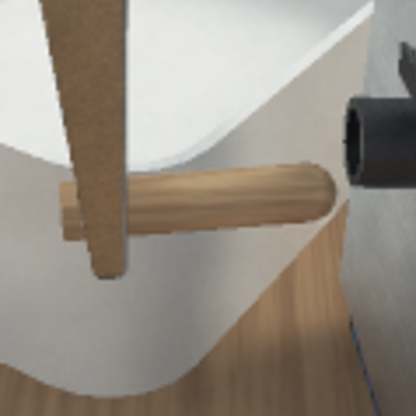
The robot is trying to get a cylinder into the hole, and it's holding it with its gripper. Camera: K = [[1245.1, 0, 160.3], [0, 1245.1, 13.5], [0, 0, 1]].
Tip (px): (335, 190)
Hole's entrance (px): (352, 142)
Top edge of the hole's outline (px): (352, 107)
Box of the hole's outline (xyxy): [345, 107, 360, 176]
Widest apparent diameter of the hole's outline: 69 px
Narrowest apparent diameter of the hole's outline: 15 px
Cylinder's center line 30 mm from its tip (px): (94, 209)
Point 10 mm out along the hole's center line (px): (271, 141)
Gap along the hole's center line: 1.4 mm
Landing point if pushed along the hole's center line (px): (347, 190)
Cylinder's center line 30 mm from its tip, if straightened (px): (94, 187)
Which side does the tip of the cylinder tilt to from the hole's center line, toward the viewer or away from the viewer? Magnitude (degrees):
Toward, 3°
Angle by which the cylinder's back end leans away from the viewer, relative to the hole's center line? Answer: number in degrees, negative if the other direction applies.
3
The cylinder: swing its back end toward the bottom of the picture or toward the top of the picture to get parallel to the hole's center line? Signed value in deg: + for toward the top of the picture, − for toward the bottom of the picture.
5
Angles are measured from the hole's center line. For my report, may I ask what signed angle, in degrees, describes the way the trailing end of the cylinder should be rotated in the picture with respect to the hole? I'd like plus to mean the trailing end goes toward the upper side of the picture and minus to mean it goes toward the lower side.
+5°
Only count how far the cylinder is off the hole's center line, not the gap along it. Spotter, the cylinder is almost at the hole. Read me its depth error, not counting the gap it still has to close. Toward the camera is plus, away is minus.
-3.3 mm
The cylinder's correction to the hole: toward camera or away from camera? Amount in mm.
Toward camera, 3.3 mm.
